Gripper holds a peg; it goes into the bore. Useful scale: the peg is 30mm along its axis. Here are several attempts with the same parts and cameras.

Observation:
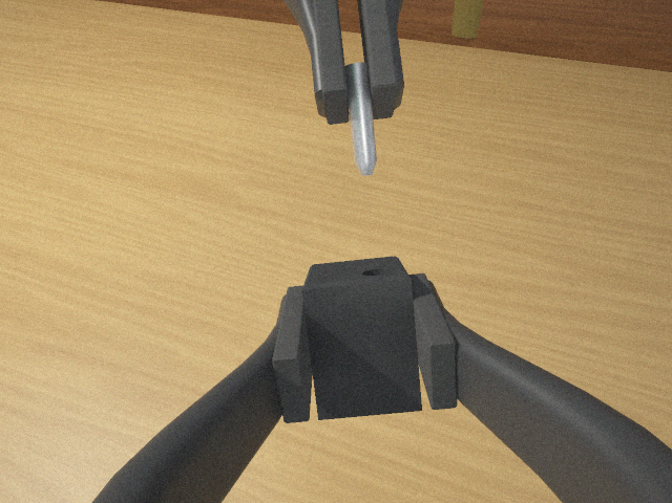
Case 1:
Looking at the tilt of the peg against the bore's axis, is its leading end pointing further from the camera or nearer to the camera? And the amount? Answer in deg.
0°
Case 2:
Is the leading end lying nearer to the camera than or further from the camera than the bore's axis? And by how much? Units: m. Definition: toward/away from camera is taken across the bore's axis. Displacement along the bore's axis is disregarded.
Nearer, 0.0001 m
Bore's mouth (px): (376, 272)
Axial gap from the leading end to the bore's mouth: 0.0285 m

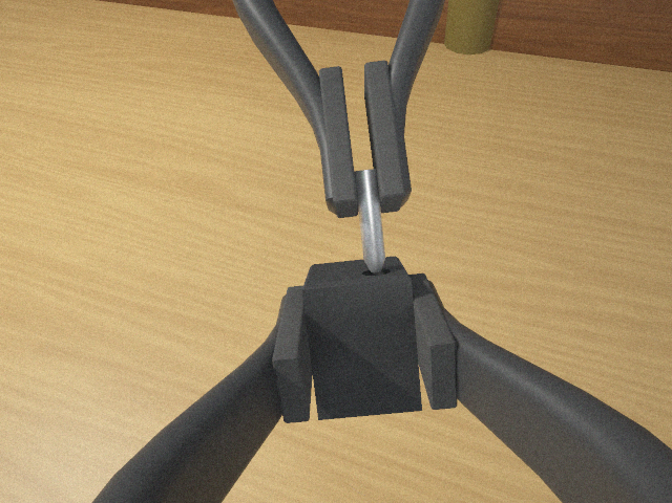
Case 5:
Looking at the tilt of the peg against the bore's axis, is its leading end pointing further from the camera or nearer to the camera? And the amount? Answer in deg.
0°
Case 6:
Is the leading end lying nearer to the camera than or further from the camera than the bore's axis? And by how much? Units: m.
Further, 0.0003 m
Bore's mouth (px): (376, 272)
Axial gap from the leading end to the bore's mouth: 0.0002 m

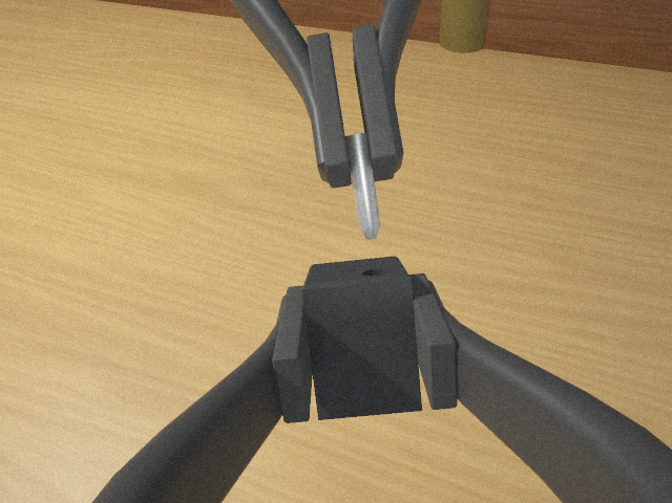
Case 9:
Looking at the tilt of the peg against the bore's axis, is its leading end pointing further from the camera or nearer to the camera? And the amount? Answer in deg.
Nearer, 1°
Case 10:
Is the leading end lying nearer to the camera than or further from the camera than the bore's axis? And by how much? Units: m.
Further, 0.0003 m
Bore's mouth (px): (376, 272)
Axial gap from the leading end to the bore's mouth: 0.0102 m

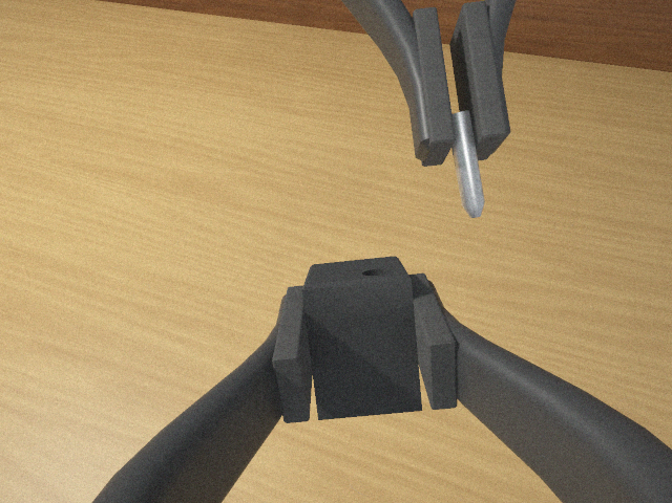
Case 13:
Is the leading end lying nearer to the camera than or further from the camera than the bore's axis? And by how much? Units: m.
Further, 0.0062 m
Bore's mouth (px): (376, 272)
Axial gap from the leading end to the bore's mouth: 0.0131 m

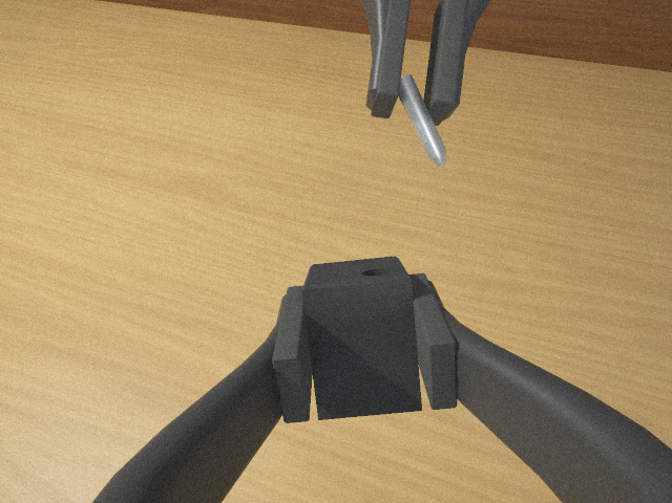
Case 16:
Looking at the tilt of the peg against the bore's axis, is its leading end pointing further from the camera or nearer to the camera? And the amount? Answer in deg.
Nearer, 3°
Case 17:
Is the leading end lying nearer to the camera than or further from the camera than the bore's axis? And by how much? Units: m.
Further, 0.0221 m
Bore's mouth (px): (376, 272)
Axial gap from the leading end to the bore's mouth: 0.0289 m

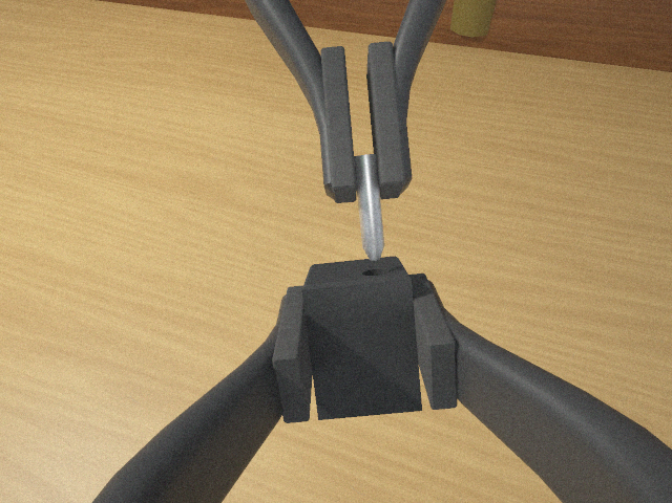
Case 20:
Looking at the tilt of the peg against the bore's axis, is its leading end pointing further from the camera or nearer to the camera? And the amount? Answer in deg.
0°
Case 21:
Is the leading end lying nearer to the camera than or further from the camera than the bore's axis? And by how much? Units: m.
Nearer, 0.0016 m
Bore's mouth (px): (376, 272)
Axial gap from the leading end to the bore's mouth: 0.0042 m
